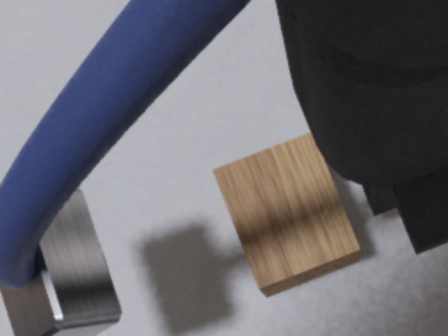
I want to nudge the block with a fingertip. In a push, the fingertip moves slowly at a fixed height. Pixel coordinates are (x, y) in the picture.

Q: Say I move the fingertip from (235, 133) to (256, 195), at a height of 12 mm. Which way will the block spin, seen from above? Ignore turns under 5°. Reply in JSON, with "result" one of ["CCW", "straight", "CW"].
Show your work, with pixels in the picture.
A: In the picture, it goes mostly down.
The center of mass is at (289, 217).
The push's line passes left of the center of mass.
Pushing down, left of the center of mass, turns it counterclockwise.
Answer: {"result": "CCW"}
